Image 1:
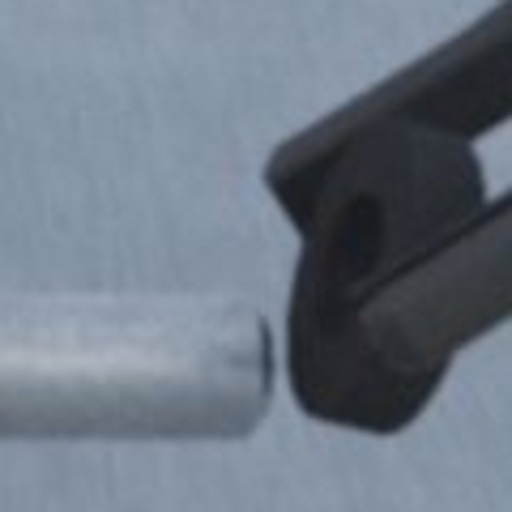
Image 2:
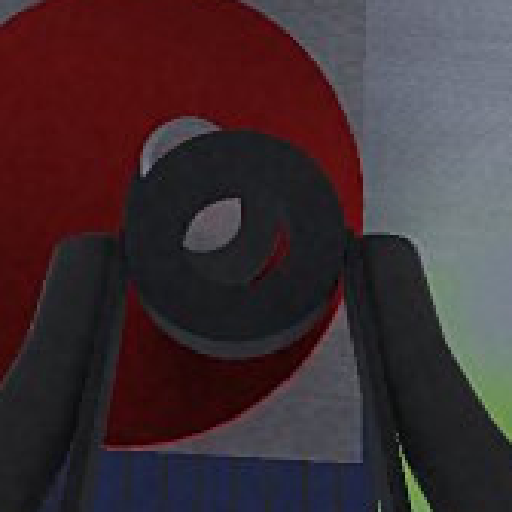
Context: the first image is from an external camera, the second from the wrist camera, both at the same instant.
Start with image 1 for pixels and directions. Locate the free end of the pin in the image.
x=259, y=369
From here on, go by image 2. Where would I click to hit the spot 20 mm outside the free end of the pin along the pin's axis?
x=173, y=118
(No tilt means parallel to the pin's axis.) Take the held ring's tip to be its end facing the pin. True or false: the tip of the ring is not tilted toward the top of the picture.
True
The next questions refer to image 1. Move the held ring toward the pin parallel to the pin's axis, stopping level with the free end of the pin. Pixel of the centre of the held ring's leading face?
x=293, y=266
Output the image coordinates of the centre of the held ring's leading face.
x=348, y=267
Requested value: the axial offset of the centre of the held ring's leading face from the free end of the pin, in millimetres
4 mm
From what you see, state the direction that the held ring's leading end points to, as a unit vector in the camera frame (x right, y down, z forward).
[-0.87, -0.25, -0.43]
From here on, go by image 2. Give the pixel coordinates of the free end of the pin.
x=187, y=161
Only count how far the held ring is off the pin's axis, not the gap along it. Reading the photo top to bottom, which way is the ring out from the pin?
Toward the bottom
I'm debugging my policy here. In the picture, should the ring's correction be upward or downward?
Upward
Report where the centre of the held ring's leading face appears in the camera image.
x=236, y=249
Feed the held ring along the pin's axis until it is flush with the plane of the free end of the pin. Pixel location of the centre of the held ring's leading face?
x=237, y=254
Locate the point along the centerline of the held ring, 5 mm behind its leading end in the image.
x=235, y=230
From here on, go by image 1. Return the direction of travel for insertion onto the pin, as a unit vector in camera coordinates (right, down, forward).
[-0.93, -0.02, -0.37]
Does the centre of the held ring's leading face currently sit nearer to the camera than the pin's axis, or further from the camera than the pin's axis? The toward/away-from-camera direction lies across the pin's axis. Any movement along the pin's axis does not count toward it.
nearer
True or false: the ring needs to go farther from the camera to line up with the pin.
True
